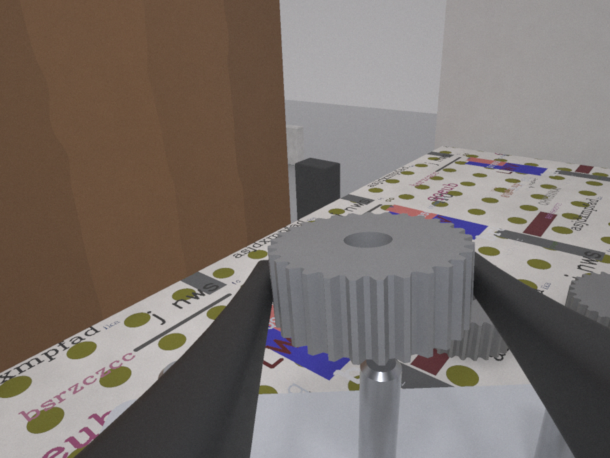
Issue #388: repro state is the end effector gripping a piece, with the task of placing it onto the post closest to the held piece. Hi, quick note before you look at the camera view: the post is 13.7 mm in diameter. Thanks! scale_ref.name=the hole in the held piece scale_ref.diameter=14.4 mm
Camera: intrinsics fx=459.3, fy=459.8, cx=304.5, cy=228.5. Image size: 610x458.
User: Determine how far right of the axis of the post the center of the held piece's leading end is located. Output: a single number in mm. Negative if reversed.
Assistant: -4.1
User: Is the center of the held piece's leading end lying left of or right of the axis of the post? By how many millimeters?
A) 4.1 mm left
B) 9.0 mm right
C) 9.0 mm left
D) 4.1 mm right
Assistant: A
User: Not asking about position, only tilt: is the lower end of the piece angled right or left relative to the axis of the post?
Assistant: right
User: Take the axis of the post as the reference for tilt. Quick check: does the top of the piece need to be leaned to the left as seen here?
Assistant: No.
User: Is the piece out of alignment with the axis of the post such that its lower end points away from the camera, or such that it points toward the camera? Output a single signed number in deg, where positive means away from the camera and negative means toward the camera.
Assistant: -7
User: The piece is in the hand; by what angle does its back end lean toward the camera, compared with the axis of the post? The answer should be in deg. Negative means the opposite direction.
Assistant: -7
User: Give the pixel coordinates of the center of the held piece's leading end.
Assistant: (370, 309)
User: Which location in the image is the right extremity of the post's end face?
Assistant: (396, 363)
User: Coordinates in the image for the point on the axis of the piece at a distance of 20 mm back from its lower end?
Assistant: (368, 248)
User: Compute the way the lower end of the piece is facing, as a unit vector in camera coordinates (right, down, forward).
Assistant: [0.07, 0.95, 0.30]
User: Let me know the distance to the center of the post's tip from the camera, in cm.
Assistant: 15.9 cm
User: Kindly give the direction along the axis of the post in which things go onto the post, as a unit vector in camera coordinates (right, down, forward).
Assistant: [0.03, 0.91, 0.41]
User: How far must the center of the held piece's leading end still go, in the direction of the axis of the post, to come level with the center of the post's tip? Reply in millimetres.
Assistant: 20.4 mm
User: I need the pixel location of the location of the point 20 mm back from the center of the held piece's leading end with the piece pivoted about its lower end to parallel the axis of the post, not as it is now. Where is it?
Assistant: (371, 252)
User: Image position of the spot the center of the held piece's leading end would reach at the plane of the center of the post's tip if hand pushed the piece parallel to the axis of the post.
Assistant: (368, 361)
